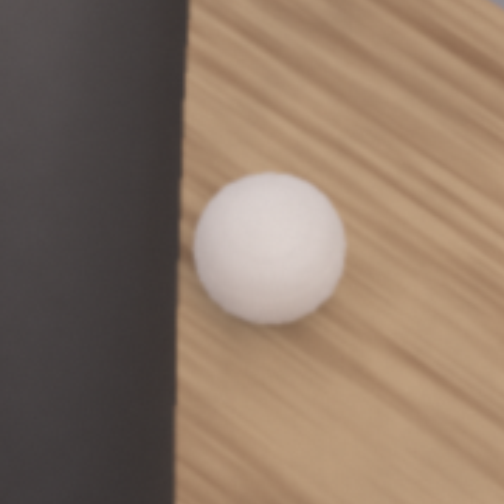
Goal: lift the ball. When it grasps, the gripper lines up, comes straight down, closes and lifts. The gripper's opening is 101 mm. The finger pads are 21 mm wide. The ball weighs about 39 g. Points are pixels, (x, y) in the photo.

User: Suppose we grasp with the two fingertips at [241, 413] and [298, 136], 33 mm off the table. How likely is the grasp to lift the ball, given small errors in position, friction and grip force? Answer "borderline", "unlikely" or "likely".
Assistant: borderline
